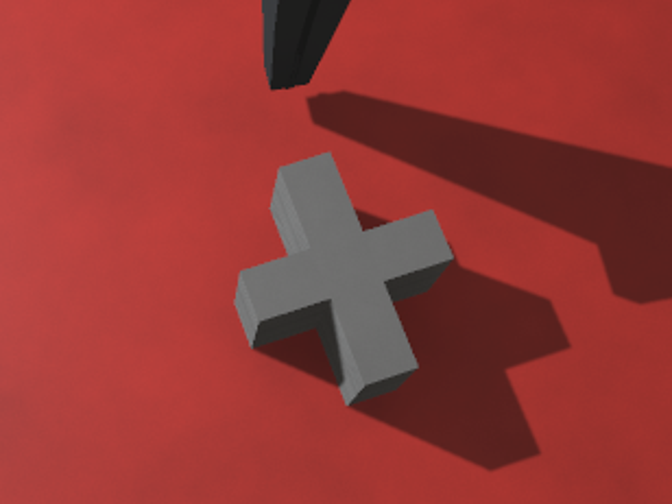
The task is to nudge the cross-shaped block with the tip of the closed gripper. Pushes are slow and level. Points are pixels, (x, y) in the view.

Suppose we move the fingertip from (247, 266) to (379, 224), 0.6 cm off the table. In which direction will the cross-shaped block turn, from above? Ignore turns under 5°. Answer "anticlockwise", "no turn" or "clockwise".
clockwise
